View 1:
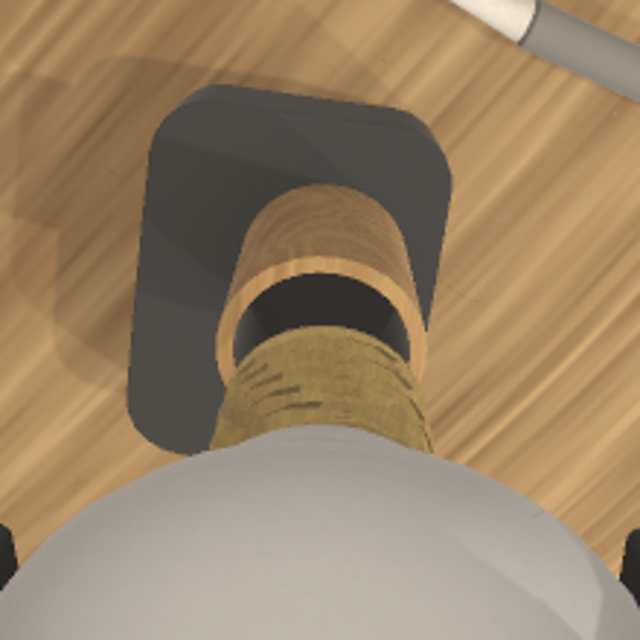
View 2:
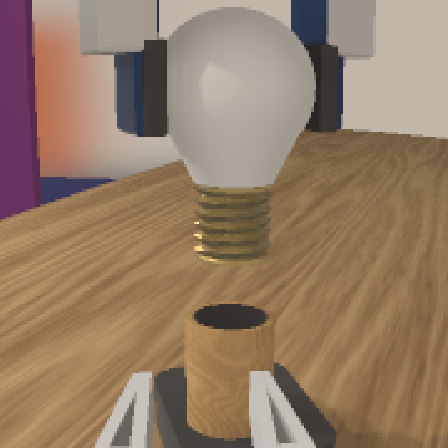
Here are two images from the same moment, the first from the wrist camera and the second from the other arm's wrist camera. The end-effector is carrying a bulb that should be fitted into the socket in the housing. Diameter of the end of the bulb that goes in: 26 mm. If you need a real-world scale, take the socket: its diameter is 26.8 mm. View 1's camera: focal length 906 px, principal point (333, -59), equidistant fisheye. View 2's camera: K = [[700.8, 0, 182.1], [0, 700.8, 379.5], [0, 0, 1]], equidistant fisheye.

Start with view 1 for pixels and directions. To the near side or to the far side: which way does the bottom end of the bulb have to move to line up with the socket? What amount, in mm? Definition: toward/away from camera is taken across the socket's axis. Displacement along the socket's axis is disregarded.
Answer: Far side, 2.5 mm
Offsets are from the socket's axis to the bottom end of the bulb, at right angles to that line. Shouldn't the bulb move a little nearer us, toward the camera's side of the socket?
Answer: No
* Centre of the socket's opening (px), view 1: (321, 352)
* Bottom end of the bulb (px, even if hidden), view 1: (323, 409)
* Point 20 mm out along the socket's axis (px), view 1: (319, 417)
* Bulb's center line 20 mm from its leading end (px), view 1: (321, 496)
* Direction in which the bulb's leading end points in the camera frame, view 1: [0.00, 0.00, 1.00]
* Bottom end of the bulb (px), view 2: (232, 257)
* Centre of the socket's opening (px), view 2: (230, 315)
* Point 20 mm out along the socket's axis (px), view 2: (231, 261)
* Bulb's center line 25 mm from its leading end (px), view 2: (233, 184)
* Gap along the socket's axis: 22.1 mm
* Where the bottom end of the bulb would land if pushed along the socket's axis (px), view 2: (231, 318)
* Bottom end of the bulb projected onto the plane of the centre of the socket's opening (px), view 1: (325, 338)
